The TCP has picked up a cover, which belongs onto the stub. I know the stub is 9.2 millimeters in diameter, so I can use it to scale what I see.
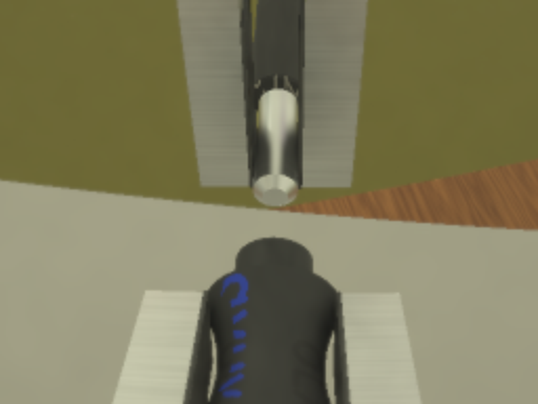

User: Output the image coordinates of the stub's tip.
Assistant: [275, 197]

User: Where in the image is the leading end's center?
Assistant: [274, 261]

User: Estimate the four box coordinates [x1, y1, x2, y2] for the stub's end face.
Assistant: [262, 188, 287, 206]

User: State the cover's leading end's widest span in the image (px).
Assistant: 78 px

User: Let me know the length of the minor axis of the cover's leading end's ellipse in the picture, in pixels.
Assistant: 50 px

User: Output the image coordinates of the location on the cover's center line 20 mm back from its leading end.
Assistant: [271, 348]

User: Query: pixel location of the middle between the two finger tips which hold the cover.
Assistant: [272, 327]

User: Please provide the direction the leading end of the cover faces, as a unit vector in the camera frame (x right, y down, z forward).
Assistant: [0.01, -0.62, 0.79]

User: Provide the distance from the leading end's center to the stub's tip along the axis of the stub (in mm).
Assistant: 14.2 mm

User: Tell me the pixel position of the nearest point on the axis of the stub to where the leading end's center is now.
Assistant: [273, 250]

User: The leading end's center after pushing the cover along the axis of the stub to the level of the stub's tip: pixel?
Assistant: [276, 209]

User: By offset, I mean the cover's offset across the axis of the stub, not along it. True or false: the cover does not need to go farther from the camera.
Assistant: True
